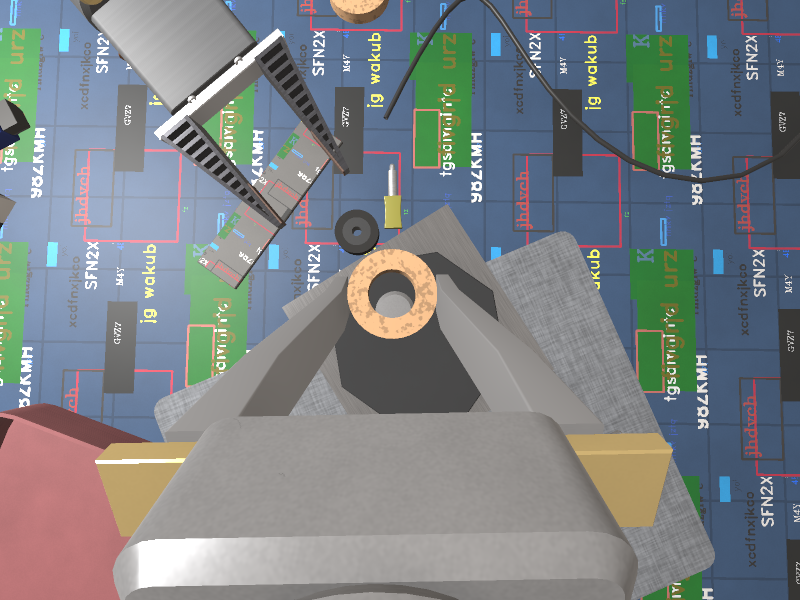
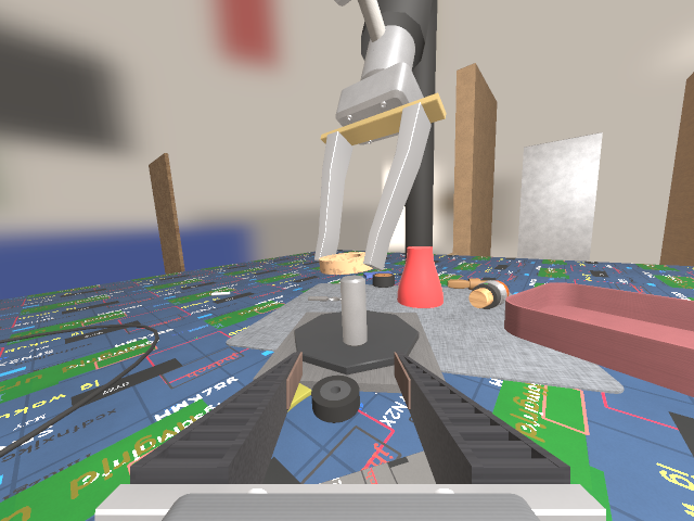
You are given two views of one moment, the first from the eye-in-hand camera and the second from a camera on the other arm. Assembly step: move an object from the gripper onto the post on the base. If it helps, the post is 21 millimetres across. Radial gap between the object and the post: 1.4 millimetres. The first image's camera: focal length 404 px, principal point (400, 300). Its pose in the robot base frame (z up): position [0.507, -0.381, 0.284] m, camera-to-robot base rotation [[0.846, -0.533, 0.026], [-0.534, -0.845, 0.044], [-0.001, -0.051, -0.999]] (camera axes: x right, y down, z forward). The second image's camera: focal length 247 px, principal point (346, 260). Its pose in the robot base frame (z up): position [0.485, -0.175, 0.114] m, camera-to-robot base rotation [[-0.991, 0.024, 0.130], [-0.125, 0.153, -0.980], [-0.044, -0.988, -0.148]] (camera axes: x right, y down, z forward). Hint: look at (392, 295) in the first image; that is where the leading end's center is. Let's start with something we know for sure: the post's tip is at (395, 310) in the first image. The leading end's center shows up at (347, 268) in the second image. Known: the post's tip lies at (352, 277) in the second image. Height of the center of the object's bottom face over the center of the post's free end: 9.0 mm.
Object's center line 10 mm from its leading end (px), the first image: (392, 293)
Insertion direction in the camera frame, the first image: [0.00, 0.05, 1.00]
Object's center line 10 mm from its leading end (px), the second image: (346, 256)
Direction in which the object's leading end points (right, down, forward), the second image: [0.09, 0.98, 0.15]
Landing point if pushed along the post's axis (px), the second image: (348, 279)
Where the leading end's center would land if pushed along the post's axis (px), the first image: (392, 296)
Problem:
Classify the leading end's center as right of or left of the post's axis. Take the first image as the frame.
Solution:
Left
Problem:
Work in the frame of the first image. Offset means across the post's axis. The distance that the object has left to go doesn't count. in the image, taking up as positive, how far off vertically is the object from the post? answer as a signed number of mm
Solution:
+7 mm
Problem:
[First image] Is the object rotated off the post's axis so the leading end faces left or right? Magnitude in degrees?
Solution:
Left, 1.9°
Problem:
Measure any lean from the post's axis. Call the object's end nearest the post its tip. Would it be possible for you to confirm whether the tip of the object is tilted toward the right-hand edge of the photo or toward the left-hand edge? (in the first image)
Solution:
It is tilted toward the left-hand edge.
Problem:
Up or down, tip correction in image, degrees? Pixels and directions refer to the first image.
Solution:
Up 2.1°
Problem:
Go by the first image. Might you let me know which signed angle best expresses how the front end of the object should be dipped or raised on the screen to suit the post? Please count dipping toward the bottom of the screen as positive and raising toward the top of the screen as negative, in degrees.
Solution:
-2.1°
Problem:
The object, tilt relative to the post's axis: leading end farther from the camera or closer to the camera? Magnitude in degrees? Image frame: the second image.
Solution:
Farther, 0.4°
